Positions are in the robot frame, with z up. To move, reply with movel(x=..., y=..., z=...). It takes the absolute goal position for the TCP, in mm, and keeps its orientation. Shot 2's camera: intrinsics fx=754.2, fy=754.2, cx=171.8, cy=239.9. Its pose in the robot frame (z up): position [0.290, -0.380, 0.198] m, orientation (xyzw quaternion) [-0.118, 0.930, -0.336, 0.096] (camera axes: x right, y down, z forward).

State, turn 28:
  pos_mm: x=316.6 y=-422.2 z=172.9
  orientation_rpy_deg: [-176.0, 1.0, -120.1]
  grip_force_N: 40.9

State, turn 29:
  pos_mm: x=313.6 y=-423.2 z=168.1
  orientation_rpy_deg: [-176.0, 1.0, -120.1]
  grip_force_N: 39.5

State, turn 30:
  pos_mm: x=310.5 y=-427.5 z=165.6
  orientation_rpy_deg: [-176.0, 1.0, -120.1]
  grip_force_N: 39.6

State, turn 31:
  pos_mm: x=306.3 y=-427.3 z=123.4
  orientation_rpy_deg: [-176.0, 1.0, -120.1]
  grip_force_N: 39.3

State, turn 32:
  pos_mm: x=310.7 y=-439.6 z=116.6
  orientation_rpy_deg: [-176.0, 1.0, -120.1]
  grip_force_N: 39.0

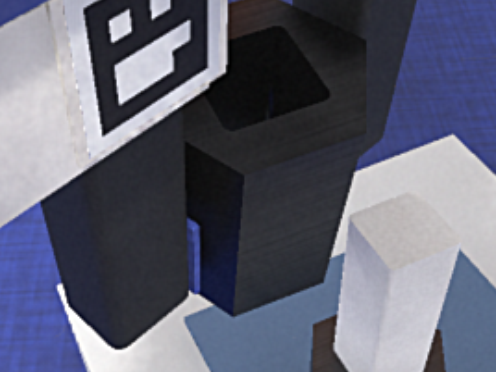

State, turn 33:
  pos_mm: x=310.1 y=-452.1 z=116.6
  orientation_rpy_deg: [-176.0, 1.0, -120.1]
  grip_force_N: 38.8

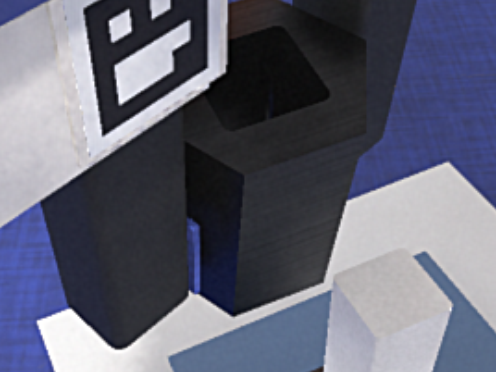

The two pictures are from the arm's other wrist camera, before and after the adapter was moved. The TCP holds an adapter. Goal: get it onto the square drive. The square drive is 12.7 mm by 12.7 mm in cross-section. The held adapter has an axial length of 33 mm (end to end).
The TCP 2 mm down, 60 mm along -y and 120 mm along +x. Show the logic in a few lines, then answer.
Now at x=310.1 y=-452.1 z=116.6
Move by x=120.0 y=-60.0 z=-2.0
x: 310.1 + 120.0 = 430.1
y: -452.1 - 60.0 = -512.1
z: 116.6 - 2.0 = 114.6
Answer: movel(x=430.1, y=-512.1, z=114.6)
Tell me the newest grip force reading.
38.8 N
